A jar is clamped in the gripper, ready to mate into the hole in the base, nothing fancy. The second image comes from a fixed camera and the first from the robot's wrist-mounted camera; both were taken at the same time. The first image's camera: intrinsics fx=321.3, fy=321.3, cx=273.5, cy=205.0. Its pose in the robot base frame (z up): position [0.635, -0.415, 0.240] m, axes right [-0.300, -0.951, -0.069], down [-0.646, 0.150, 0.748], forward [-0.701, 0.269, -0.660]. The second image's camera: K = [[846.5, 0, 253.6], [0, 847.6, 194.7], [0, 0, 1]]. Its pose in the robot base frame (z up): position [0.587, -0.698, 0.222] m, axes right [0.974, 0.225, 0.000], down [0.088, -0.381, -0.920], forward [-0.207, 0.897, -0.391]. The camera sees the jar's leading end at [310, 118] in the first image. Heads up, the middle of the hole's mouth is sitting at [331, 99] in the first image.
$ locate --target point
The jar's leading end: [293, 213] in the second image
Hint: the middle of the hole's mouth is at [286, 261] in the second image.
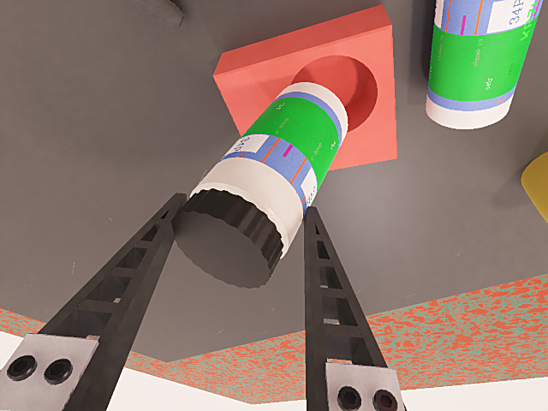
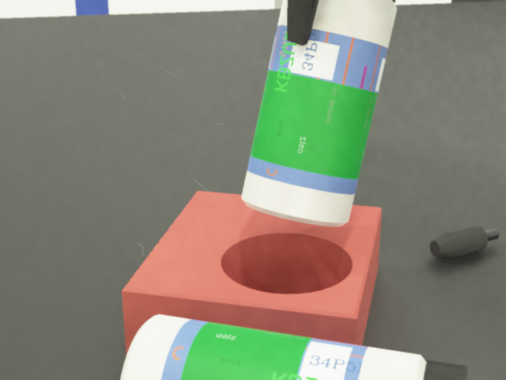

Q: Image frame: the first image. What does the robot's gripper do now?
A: Swing the jar's rear end 19.3° to the right and 5.6° away from the viewer, pivoting on its leading end. Shift the jar 12.6 mm to the right. Then guide it straight in.
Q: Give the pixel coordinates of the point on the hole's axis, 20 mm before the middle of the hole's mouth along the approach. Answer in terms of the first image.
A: [333, 119]
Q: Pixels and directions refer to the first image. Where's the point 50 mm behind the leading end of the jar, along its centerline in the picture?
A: [274, 171]
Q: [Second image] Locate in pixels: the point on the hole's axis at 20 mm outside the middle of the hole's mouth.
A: [287, 215]
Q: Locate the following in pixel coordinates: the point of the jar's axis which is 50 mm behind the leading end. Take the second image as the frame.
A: [320, 91]
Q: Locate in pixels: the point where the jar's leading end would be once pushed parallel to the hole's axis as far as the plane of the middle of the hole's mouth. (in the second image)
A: [293, 247]
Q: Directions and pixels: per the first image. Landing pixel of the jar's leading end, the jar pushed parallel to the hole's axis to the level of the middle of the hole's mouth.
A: [310, 104]
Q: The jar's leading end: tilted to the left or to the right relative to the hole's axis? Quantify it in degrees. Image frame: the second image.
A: Left, 11.2°
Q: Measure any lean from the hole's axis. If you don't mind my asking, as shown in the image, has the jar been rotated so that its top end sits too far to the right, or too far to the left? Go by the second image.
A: Its top end sits 11.2° too far to the right.
